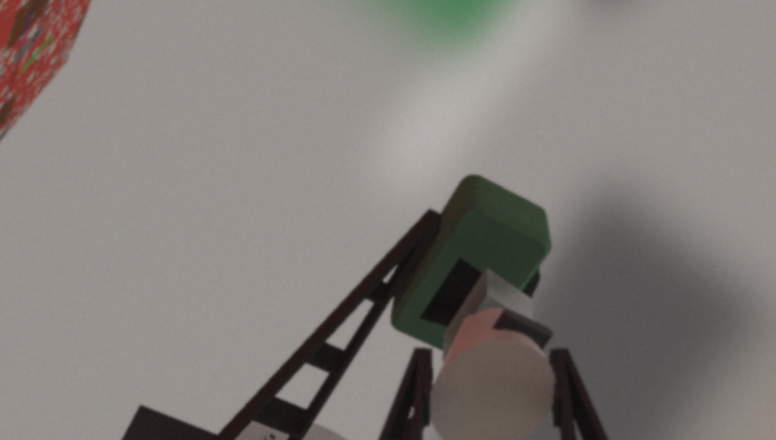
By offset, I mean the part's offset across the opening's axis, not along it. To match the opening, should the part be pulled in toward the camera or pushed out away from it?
Pushed out

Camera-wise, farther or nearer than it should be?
Nearer

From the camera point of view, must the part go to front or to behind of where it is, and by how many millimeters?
To behind, 5.2 mm

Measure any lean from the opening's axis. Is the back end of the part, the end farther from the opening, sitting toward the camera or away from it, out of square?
Toward the camera

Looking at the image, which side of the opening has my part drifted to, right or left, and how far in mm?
Right, 6.5 mm
